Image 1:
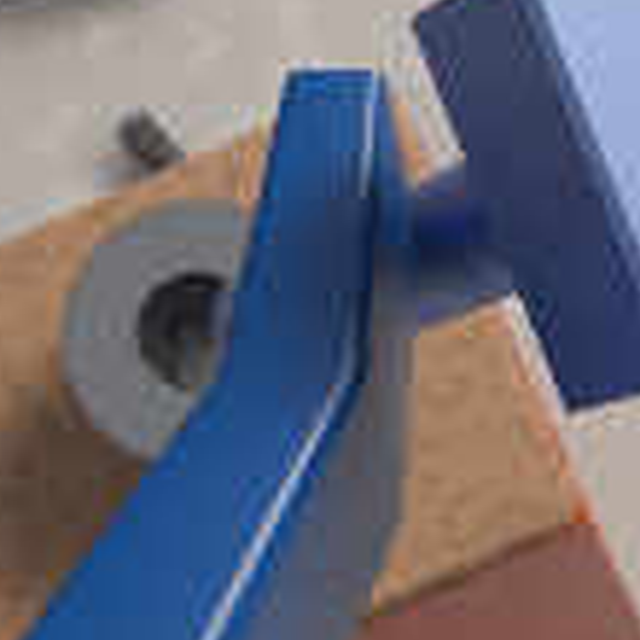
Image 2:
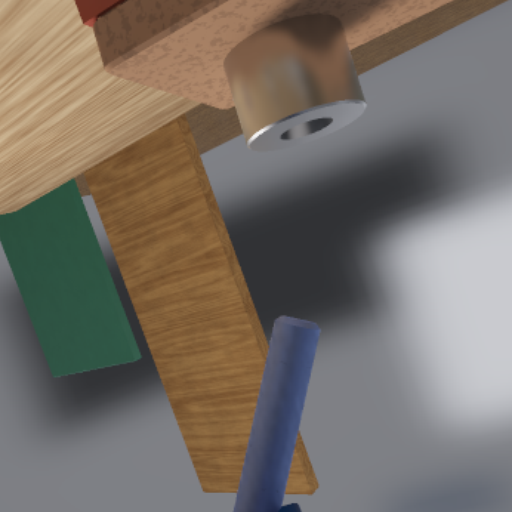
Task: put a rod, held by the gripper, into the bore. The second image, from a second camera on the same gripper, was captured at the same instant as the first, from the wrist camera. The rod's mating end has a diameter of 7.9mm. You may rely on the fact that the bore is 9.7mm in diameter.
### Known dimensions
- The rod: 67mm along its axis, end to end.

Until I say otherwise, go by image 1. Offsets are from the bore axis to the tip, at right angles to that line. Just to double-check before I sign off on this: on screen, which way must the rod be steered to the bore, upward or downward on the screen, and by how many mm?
Upward, 4 mm
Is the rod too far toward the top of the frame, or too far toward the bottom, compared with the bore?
Too far toward the bottom
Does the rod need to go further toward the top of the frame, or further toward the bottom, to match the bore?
Further toward the top
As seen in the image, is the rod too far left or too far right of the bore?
Too far right
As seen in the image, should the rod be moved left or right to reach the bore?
Left
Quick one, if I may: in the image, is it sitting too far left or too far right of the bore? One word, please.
right
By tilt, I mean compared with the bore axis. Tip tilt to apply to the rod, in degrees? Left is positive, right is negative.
-29°
